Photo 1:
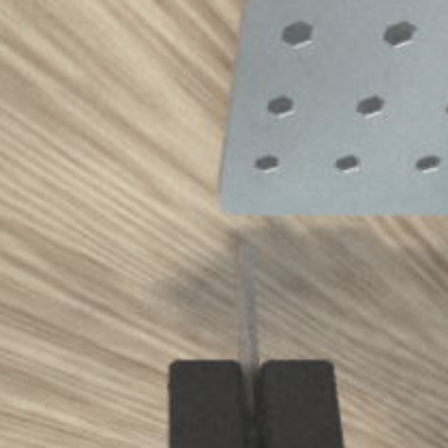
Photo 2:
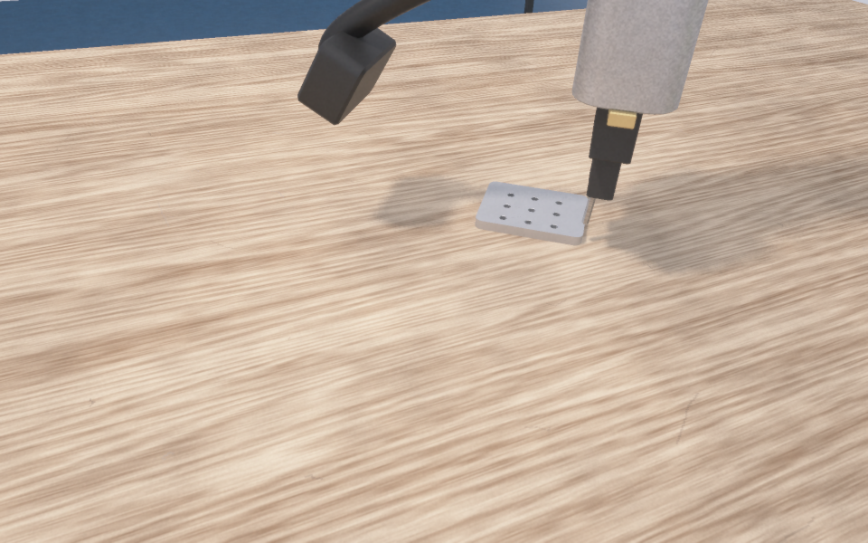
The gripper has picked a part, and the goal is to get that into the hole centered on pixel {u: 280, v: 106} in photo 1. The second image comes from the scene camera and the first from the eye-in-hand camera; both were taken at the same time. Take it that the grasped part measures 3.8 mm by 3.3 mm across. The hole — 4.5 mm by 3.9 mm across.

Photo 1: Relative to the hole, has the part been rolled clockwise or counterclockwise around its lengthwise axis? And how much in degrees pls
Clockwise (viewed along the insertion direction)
Can't tell exactly from this view: somewhere between 10° clockwise and 21° counterclockwise. I'd look again from closer, or from another side.
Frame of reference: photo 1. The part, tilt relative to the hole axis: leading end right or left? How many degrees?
Right, 1°
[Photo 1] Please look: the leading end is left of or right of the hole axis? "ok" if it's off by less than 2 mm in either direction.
Left
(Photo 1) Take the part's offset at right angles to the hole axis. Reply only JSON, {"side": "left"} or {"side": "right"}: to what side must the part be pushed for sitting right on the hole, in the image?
{"side": "right"}
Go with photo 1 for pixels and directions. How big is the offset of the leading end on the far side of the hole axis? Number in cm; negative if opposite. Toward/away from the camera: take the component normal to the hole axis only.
2.96
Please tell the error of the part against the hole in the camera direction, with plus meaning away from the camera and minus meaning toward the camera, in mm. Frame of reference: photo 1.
+29.6 mm
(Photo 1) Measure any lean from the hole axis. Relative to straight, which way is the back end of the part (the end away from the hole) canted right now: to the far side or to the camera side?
Far side
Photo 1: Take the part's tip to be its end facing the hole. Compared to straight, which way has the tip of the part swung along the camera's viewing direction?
Toward the camera
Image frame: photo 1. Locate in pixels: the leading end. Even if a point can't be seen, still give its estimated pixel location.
(242, 247)
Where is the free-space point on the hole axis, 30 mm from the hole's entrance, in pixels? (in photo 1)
(300, 279)
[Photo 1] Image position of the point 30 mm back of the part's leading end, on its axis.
(251, 407)
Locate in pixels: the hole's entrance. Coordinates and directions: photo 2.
(528, 222)
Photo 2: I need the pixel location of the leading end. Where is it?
(584, 222)
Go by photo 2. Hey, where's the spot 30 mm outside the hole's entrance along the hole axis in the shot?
(535, 174)
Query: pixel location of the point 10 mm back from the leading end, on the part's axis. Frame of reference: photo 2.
(589, 207)
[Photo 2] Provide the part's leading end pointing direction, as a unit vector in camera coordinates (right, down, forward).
[-0.10, 0.79, 0.60]
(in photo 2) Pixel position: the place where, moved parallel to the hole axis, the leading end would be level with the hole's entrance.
(582, 234)
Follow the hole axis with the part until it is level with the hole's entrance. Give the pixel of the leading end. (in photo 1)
(239, 214)
